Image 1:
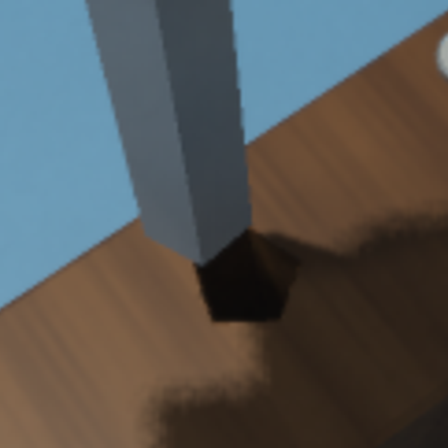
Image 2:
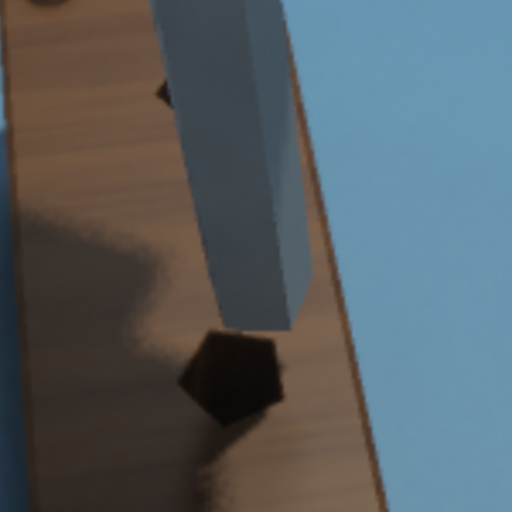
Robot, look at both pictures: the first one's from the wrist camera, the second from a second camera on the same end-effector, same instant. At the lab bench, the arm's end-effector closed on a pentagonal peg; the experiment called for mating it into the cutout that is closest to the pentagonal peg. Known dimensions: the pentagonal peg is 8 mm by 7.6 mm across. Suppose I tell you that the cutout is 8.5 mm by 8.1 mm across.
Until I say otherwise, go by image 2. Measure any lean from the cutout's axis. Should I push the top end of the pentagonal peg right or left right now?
Right
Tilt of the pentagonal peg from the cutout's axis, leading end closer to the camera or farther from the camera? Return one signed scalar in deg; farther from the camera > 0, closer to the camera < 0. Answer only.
1
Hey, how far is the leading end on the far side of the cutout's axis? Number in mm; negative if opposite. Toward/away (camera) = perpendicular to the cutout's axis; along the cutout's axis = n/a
2.0
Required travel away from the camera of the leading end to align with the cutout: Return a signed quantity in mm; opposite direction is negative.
-2.0
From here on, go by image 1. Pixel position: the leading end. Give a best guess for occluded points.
(197, 215)
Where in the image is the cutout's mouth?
(246, 277)
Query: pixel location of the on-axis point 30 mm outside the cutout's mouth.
(204, 92)
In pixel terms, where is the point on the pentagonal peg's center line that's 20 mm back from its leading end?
(177, 101)
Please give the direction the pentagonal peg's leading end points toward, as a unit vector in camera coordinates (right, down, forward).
[0.04, 0.43, 0.90]
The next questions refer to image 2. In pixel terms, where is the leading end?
(260, 293)
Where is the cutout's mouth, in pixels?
(233, 375)
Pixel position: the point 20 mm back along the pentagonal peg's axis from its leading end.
(236, 148)
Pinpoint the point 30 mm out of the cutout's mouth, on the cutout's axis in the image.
(227, 164)
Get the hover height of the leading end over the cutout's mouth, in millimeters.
9.6
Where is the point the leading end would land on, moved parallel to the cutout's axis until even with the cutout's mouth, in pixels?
(260, 352)
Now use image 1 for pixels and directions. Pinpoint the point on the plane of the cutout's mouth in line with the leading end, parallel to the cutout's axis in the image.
(211, 267)
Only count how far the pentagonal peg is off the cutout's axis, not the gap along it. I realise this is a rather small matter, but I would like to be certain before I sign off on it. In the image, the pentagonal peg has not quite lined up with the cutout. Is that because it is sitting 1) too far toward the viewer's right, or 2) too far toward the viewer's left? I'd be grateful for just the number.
2
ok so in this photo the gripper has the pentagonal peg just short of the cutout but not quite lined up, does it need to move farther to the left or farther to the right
farther to the right
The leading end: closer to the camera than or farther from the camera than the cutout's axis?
farther
